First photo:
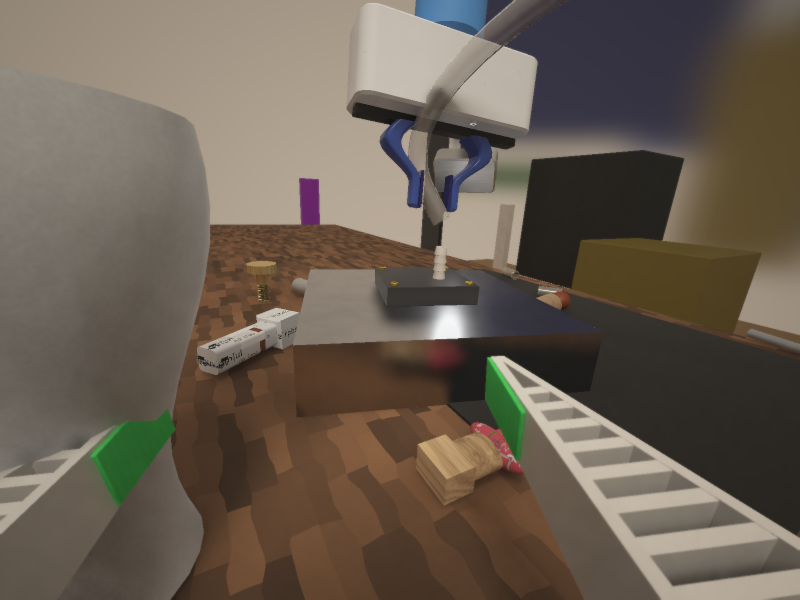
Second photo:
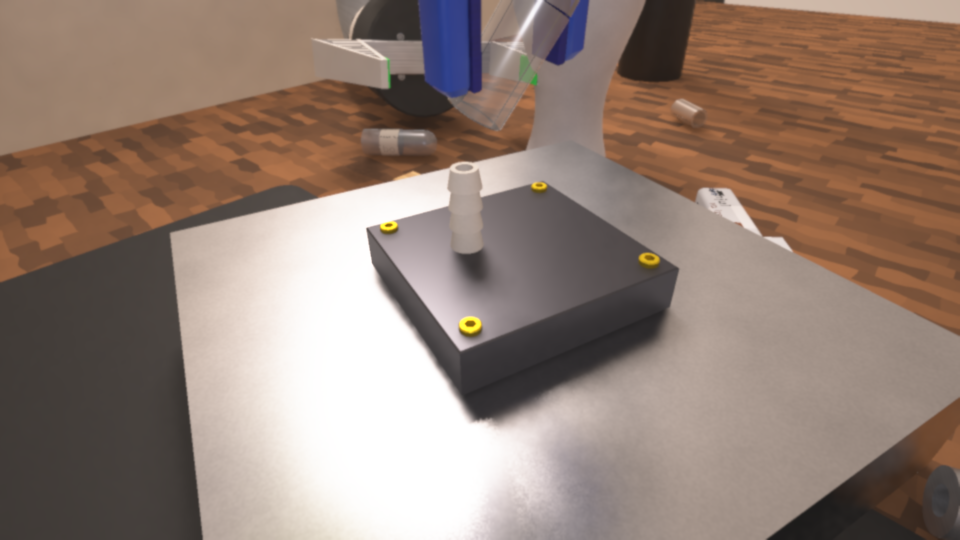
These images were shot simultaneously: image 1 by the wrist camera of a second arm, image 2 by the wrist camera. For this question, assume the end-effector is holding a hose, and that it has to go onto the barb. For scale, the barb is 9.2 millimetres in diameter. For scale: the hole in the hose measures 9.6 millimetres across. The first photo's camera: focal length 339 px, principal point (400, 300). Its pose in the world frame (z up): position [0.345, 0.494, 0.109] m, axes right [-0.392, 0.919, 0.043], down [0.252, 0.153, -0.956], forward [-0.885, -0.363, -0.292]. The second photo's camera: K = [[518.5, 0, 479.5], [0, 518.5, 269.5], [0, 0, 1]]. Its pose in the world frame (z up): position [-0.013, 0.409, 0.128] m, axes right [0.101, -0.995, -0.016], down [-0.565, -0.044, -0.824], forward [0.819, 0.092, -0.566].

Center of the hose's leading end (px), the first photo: (441, 221)
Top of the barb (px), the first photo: (441, 246)
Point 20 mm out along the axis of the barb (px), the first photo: (443, 218)
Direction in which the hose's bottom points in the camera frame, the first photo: [0.49, 0.85, 0.17]
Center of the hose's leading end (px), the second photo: (473, 113)
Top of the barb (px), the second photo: (464, 167)
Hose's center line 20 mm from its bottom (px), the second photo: (525, 26)
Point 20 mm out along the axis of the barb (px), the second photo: (461, 86)
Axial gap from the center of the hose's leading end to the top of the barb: 17 mm
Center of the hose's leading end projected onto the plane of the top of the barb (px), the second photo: (475, 186)
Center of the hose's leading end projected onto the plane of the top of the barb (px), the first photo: (440, 244)
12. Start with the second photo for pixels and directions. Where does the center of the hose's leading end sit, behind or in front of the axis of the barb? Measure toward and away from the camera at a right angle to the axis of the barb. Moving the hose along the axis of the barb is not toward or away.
In front
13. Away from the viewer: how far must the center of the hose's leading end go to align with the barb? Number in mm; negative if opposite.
11
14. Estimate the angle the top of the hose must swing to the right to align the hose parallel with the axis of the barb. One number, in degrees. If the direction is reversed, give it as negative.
-32
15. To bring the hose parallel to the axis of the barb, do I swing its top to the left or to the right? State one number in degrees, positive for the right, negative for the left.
-32
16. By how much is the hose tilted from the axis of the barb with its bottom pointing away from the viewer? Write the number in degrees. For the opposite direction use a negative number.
-4
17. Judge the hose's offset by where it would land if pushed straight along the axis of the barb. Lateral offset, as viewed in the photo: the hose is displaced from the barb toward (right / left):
Right
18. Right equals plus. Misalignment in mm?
3 mm
